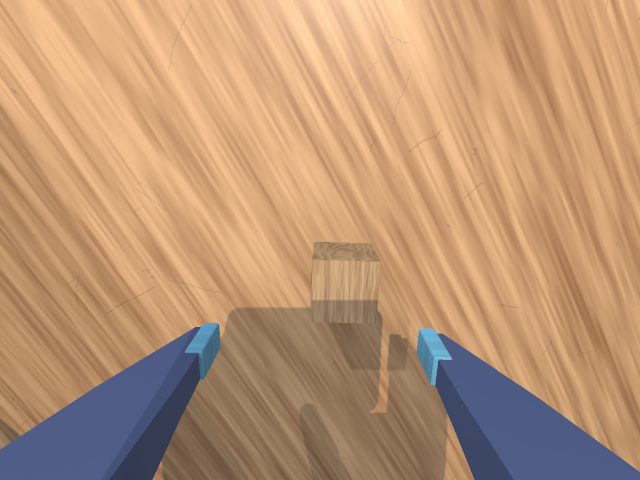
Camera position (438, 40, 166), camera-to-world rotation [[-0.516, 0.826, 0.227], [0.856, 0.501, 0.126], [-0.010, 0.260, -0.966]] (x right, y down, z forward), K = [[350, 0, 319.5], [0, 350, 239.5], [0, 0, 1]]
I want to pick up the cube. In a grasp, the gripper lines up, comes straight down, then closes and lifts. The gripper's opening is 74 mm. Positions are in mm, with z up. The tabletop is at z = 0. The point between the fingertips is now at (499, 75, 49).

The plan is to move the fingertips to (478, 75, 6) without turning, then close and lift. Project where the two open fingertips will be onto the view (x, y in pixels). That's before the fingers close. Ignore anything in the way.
(265, 257) and (420, 261)

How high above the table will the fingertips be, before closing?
6 mm

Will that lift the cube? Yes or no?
Yes
